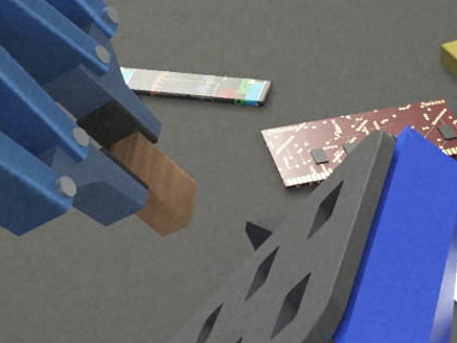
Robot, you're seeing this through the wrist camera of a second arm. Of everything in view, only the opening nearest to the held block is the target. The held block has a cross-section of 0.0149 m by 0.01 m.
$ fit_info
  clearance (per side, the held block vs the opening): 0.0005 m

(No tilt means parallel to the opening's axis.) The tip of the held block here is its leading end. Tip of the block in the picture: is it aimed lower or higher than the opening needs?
lower

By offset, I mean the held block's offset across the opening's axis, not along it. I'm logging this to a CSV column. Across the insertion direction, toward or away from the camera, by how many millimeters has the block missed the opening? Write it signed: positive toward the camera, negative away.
-3

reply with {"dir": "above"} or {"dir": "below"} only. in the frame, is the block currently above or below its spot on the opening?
{"dir": "above"}

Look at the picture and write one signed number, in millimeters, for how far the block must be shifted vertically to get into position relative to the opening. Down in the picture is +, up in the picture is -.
+2 mm

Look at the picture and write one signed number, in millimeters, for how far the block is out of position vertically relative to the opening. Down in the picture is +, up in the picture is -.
-2 mm

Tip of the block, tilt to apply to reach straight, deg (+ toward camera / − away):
25°

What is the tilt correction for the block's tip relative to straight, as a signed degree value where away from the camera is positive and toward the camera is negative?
-25°

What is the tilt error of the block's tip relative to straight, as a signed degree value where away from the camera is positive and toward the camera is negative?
+25°
